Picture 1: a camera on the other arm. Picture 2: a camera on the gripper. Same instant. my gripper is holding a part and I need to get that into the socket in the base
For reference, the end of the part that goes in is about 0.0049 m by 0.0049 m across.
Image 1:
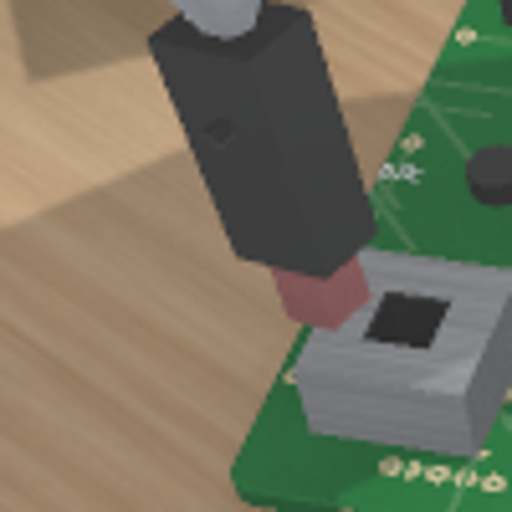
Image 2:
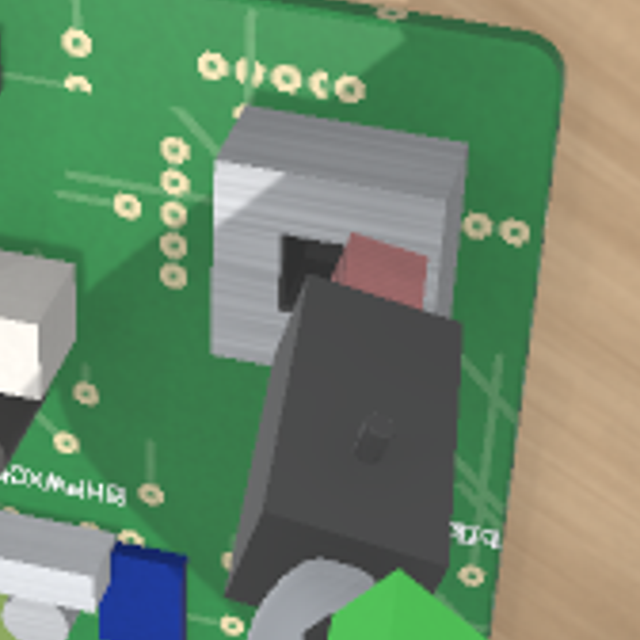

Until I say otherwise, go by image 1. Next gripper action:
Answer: Swing the part's back end 4 deg right and 10 deg towards the camera, pivoting on its tip. Turn it 16 deg counterclockwise, as seen from its back end. Shift the part 5.8 mm right and 1.6 mm away from the camera. Then slide it straight in.
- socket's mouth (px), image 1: (407, 319)
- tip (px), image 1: (330, 309)
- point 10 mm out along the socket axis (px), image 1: (384, 226)
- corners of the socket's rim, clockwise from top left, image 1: (387, 292), (448, 302), (427, 347), (366, 337)
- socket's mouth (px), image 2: (323, 280)
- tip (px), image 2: (376, 272)
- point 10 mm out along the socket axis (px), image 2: (283, 369)
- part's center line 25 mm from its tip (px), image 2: (335, 573)
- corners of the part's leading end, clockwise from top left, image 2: (351, 230), (428, 255), (401, 312), (326, 288)
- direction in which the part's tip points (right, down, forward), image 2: [0.10, -0.75, 0.66]
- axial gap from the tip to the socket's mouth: 4.3 mm
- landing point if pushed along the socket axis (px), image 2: (392, 234)
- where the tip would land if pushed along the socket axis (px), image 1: (341, 348)
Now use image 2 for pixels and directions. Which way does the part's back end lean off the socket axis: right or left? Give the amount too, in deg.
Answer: right, 10 deg
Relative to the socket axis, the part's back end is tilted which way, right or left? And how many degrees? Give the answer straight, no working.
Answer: right, 10 deg
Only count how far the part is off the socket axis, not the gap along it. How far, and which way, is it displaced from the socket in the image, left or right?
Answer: 2.8 mm right
